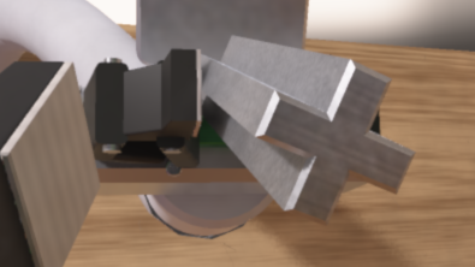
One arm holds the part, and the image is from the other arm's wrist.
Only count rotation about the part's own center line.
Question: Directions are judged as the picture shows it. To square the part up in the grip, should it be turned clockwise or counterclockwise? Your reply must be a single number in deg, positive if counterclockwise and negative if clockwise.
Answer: +22
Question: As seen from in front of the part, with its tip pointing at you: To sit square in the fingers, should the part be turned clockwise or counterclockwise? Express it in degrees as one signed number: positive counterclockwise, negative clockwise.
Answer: +22
